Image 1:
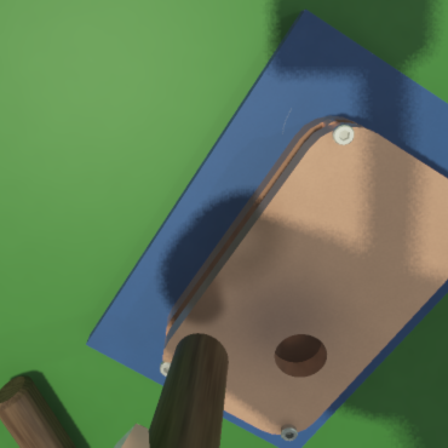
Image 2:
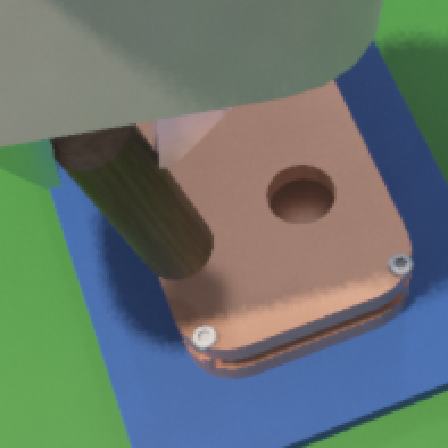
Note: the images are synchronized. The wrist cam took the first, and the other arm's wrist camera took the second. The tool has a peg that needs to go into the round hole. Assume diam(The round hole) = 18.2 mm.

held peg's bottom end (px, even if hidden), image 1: [201, 355]
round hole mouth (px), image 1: [300, 356]
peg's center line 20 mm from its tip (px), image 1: [192, 399]
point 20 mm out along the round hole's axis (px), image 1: [316, 405]
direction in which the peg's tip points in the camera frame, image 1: [0.18, -0.12, 0.98]
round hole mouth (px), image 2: [301, 194]
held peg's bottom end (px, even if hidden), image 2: [182, 251]
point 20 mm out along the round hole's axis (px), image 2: [295, 151]
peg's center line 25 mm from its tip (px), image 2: [143, 201]
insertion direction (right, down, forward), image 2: [0.01, 0.46, 0.89]
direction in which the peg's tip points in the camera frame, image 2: [0.20, 0.43, 0.88]
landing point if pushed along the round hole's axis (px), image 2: [189, 272]
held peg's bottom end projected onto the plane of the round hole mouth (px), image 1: [202, 331]

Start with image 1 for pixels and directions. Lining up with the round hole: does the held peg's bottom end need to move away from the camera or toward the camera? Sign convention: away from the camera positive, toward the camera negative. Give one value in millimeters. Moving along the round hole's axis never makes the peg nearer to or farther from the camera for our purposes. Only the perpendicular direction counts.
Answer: 14.6

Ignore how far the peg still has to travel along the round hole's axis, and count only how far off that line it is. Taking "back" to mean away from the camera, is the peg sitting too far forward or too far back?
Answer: too far forward

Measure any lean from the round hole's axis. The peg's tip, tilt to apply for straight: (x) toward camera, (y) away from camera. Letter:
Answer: x

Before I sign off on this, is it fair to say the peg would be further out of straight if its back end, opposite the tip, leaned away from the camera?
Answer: No
